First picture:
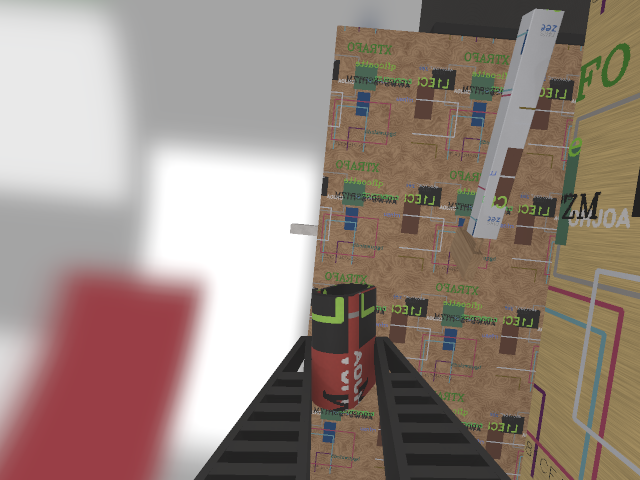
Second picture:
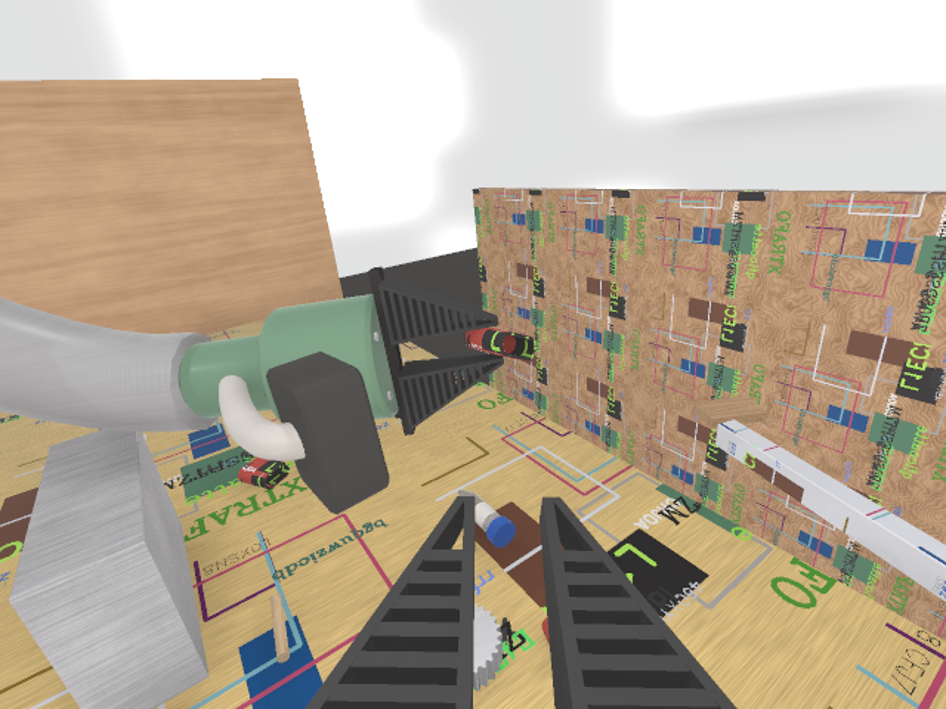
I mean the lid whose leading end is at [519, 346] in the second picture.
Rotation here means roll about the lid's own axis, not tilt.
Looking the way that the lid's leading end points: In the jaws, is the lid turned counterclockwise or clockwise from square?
counterclockwise
